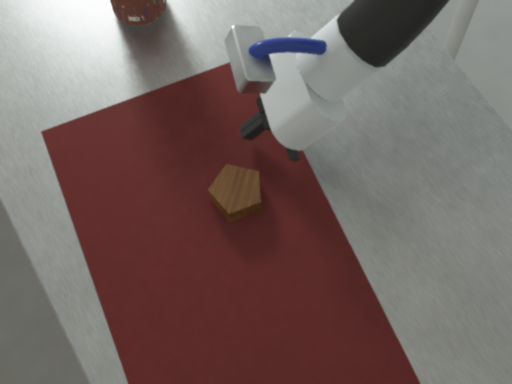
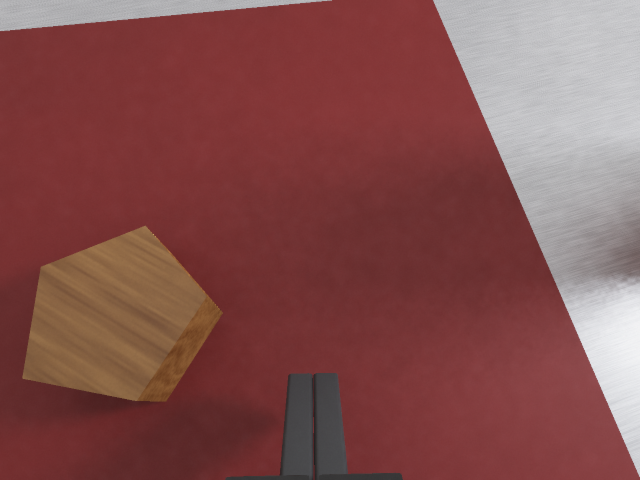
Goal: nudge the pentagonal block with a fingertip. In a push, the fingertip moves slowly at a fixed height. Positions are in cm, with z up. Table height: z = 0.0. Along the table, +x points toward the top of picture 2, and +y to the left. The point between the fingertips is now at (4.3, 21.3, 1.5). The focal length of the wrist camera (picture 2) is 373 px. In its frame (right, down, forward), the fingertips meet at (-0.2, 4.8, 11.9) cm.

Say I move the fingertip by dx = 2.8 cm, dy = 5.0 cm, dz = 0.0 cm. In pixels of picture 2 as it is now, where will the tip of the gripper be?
(170, 302)

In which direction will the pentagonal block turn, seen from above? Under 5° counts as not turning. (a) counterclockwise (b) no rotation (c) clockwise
a

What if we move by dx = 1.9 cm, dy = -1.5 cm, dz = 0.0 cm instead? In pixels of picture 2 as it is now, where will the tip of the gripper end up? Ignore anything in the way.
(359, 331)
